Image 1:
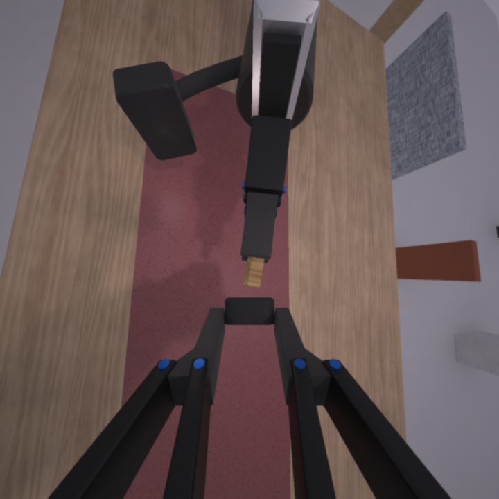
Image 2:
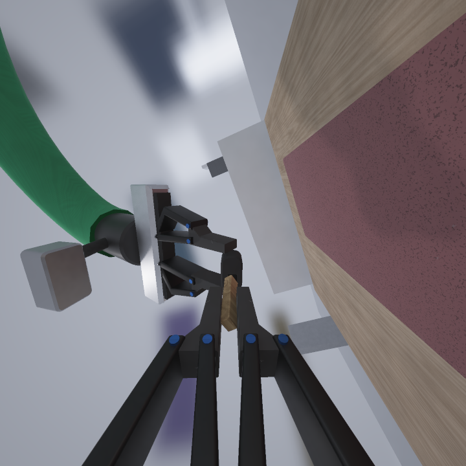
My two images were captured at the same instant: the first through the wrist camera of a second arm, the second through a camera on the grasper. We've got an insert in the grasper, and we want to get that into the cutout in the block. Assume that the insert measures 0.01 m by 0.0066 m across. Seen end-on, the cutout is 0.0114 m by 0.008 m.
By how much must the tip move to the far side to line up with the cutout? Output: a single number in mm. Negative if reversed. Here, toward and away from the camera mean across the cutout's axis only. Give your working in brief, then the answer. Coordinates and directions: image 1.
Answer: Image 1: tip at (251, 286), cutout at (257, 297)
Image 2: tip at (231, 280), cutout at (232, 280)
Let g be the gap along the axis, d the offset away from image 1's camera, and s the offset to the right in image 1
s ≈ -4.5 mm
In image 1 it looks 7.3 mm out along the axis: 1.0 g + 0.03 d = 7.3
In image 2 it looks -0.8 mm across the axis (right is positive): 1.0 d - 0.06 s = -0.8
Solving: g = 7.3 mm, d = -1.1 mm
Answer: +1.1

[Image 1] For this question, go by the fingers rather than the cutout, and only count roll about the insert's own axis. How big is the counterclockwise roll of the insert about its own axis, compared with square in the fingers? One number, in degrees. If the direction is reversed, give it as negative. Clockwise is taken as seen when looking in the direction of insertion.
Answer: +32

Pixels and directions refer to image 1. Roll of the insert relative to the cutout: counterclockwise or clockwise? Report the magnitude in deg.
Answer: 32° counterclockwise

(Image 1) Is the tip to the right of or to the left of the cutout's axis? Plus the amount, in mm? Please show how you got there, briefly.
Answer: Tip at (251, 286), cutout at (257, 297)
Gap along the axis ≈ 7.3 mm
Pushed straight in, it lands at (251, 297)
Its miss has a component of 6.6 px left
Scale that way ≈ 1.47 px/mm
Offset = 6.6 / 1.47 = 4.5 mm
Answer: 4.5 mm left
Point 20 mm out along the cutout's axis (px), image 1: (257, 268)
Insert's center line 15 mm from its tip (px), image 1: (254, 265)
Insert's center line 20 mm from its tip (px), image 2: (230, 299)
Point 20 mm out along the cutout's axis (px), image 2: (232, 294)
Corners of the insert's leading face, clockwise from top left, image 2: (224, 277), (231, 274), (237, 283), (231, 286)
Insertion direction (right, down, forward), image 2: [-0.02, -0.25, 0.97]
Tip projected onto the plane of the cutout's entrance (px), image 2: (231, 276)
